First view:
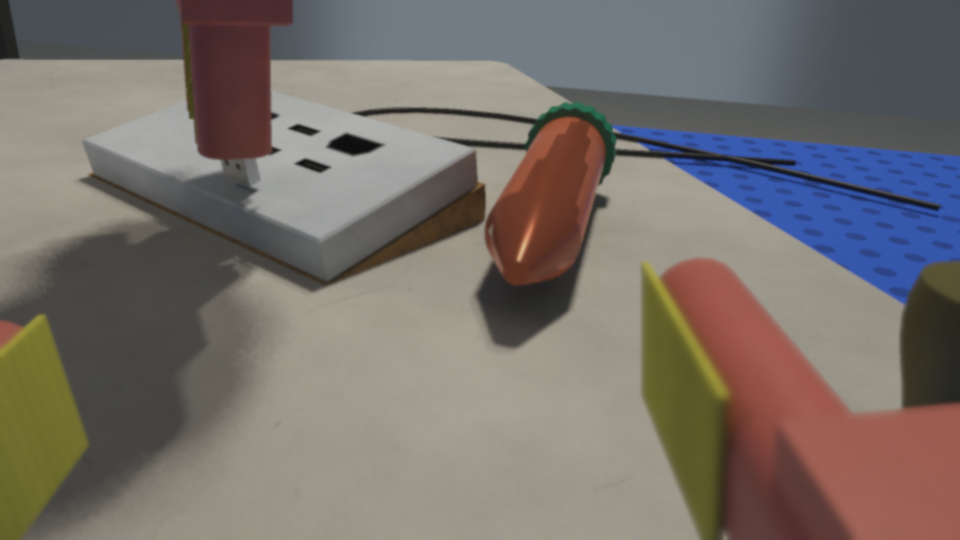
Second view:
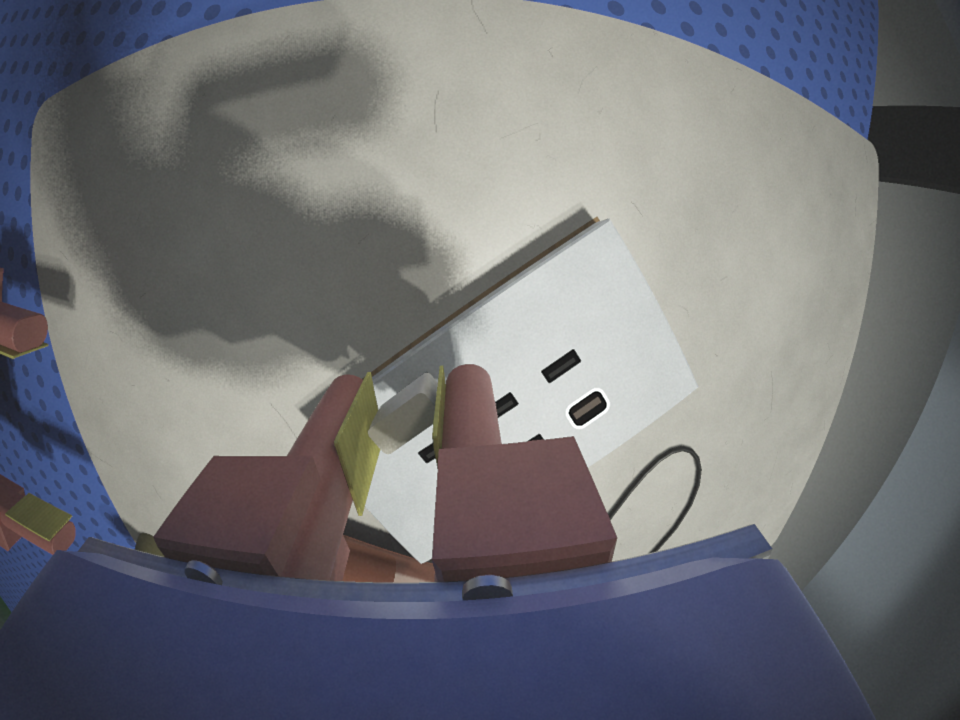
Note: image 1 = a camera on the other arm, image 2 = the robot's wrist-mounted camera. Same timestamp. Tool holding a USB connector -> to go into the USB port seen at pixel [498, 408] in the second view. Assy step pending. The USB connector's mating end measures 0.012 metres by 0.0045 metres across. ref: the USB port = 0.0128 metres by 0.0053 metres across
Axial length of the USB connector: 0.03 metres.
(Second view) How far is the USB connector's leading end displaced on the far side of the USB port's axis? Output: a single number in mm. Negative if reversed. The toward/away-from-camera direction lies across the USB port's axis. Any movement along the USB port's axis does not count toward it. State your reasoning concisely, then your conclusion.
The second view: leading end at (415, 388), USB port at (498, 408)
The first view: leading end at (242, 179), USB port at (264, 148)
Let g be the gap along the axis, d the offset away from the second view's camera, and s the offset to the right in the second view
s ≈ -25.5 mm
In the second view it looks -12.4 mm out along the axis: 0.35 g + 0.9 d + 0.28 s = -12.4
In the first view it looks -7.8 mm out along the axis: 0.92 g - 0.02 d + 0.39 s = -7.8
Solving: g = 2.2 mm, d = -6.7 mm
Final answer: -6.7

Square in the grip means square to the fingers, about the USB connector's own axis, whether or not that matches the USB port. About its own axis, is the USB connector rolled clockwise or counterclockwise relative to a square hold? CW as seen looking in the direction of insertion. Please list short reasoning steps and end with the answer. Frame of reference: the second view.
Across its leading end, its midline runs from (411, 382) to (420, 393)
Square in the fingers, that would run from (414, 380) to (416, 395)
So it's rolled about 31° counterclockwise
Final answer: Counterclockwise

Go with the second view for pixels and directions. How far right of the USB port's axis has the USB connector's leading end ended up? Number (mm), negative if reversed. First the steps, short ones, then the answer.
Leading end at (415, 388), USB port at (498, 408)
Gap along the axis ≈ 2.3 mm
Pushed straight in, it lands at (416, 386)
Its miss has a component of 82.4 px left
Scale that way ≈ 3.23 px/mm
Offset = 82.4 / 3.23 = 25.5 mm
Final answer: -25.5
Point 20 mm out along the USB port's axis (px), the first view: (251, 90)
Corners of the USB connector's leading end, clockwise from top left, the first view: (224, 177), (236, 171), (261, 180), (249, 186)
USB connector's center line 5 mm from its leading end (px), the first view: (239, 163)
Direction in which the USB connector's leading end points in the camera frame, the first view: [0.06, 0.84, 0.54]
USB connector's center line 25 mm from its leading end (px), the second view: (406, 417)
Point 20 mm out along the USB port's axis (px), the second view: (505, 434)
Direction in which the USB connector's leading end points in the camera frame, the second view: [-0.04, -0.21, 0.98]
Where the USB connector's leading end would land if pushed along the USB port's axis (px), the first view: (244, 185)

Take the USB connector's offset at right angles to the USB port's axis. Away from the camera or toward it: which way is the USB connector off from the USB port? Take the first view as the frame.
toward
